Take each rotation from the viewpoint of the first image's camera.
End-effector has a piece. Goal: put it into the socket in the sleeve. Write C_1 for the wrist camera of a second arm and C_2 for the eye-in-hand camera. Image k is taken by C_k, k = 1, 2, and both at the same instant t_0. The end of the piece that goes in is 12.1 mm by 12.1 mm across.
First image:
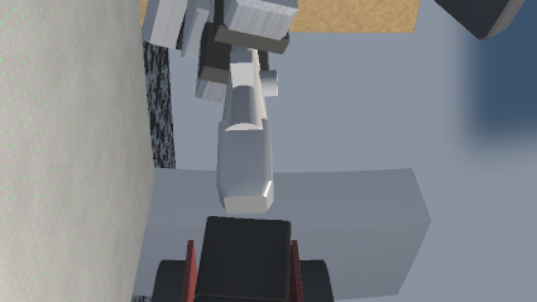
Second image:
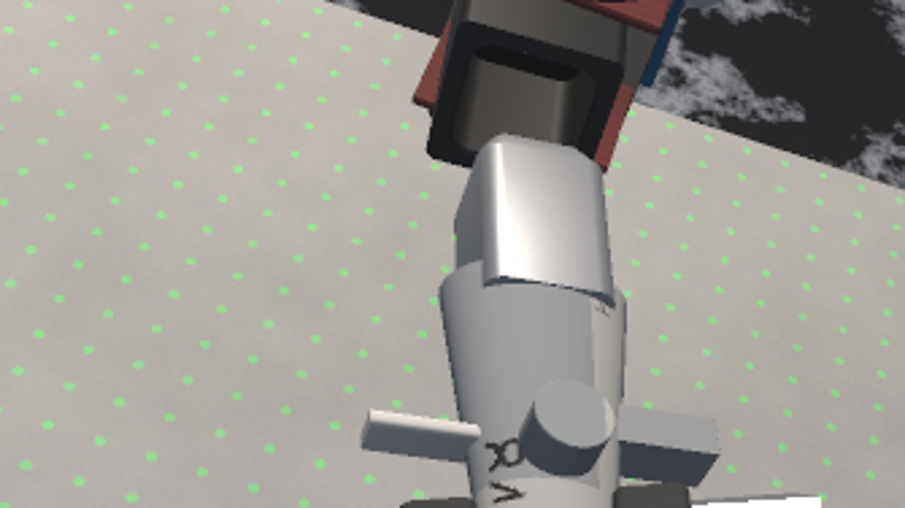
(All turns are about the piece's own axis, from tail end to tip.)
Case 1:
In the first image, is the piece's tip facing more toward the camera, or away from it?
Toward
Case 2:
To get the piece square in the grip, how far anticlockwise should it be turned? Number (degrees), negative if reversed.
-20
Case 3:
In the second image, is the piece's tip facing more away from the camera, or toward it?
Away
